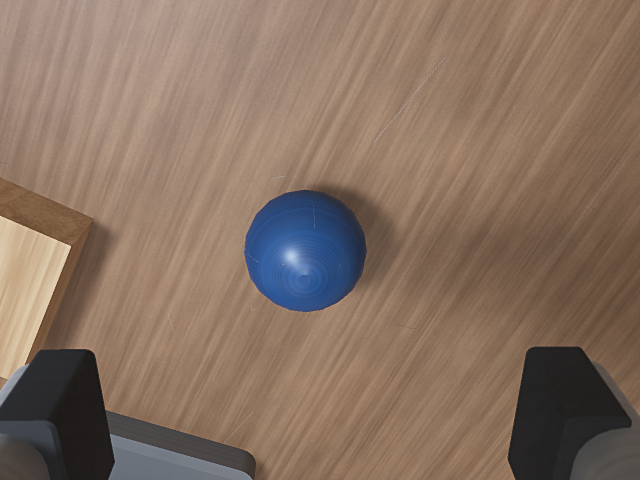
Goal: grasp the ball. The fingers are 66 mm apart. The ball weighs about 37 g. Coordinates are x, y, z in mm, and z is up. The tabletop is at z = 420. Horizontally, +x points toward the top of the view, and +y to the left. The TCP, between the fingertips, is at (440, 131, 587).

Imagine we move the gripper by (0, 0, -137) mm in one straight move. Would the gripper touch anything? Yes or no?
No

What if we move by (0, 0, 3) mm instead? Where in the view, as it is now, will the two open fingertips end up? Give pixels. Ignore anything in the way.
(101, 420) and (520, 417)

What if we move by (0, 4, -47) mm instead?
(149, 270) and (434, 269)

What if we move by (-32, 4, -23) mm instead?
(140, 453) and (444, 451)

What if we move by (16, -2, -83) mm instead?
(196, 158) and (437, 157)

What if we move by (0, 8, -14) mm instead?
(86, 358) and (450, 356)
